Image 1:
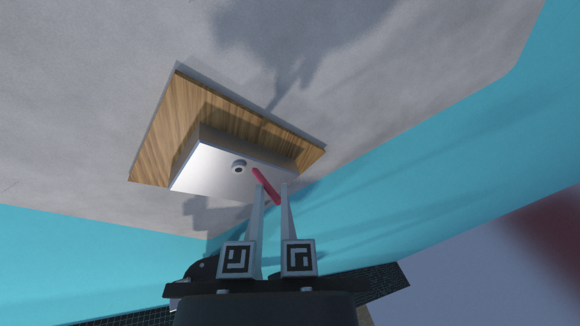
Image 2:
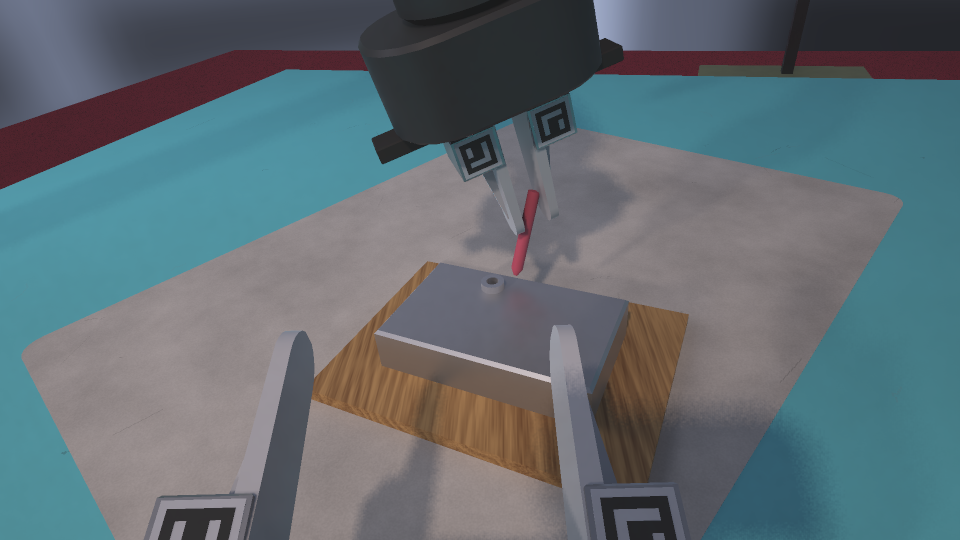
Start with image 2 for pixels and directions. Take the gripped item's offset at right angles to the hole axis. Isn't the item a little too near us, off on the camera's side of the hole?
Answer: No

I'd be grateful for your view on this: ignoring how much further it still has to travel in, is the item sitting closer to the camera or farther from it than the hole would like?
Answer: farther

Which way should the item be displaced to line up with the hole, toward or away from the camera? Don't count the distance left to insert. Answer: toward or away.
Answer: toward

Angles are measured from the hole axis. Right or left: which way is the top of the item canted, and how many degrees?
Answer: Right, 15 degrees

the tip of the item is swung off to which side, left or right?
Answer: left

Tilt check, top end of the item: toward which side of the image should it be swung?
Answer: Left

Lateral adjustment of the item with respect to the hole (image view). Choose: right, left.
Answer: Left

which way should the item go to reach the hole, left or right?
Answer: left

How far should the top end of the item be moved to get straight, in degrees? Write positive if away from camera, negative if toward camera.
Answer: -14°
